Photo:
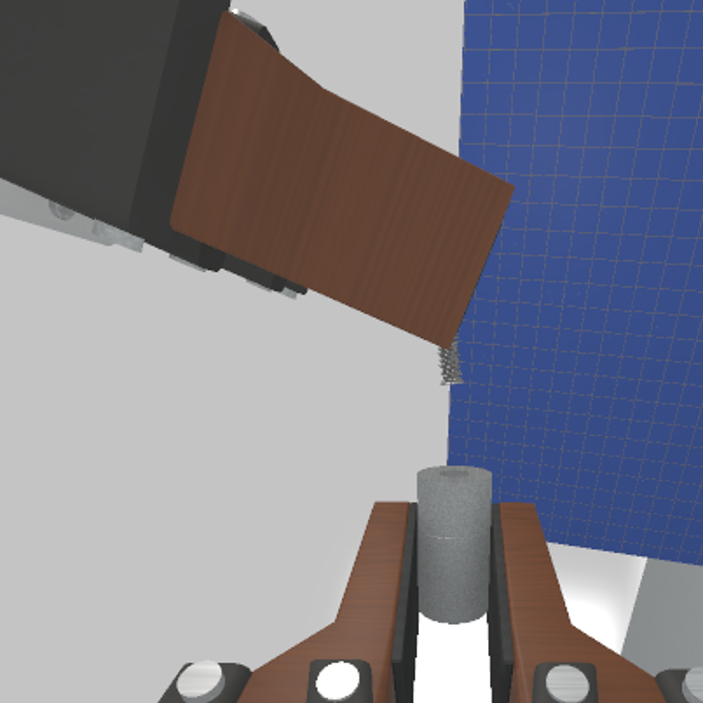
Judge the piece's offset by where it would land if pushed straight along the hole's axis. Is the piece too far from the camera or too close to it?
Too far from the camera, by 3.8 mm.
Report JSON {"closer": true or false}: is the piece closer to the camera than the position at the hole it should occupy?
{"closer": false}
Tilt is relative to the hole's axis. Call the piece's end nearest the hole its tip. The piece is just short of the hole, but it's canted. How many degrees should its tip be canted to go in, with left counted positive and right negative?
+6°
